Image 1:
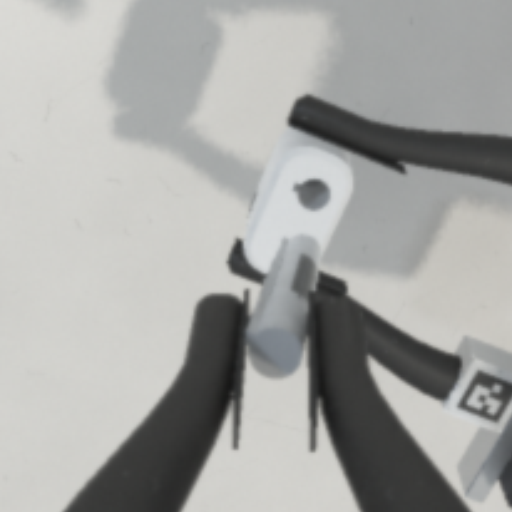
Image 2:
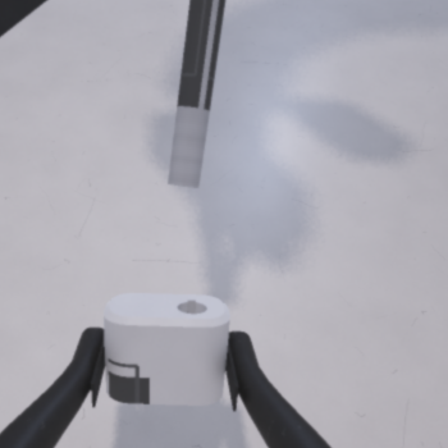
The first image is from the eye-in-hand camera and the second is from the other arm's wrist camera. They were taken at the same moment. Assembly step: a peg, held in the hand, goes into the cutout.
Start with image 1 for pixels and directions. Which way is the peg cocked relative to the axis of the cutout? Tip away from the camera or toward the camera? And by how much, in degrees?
8° away
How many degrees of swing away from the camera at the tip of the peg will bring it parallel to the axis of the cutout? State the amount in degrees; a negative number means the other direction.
-8
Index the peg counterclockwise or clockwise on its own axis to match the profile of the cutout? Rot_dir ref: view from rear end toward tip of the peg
counterclockwise
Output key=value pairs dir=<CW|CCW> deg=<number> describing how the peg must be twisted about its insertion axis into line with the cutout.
dir=CCW deg=6
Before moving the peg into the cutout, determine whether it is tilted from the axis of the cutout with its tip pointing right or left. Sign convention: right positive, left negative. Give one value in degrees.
4
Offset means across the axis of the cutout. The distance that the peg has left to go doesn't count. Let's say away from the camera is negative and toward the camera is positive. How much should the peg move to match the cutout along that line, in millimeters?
+2 mm
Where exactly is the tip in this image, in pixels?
[302, 252]
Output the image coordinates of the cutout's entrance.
[313, 194]
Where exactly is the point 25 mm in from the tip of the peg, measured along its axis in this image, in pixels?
[293, 285]
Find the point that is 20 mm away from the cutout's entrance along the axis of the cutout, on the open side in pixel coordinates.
[315, 223]
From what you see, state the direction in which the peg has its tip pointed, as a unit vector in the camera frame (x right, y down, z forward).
[0.10, -0.27, 0.96]
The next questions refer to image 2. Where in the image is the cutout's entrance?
[192, 307]
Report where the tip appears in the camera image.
[183, 185]
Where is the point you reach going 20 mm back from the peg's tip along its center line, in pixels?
[195, 90]
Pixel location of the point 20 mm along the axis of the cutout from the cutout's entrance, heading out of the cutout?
[196, 230]
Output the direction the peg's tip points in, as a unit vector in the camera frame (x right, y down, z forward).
[-0.12, 0.94, 0.33]
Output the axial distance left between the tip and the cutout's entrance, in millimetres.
30
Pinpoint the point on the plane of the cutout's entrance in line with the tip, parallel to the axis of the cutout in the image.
[178, 304]
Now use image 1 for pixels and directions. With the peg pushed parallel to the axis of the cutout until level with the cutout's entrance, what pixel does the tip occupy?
[301, 205]
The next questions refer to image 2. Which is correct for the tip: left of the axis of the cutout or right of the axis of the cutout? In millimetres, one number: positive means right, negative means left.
-4
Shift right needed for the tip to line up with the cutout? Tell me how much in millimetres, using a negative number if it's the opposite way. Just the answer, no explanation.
4
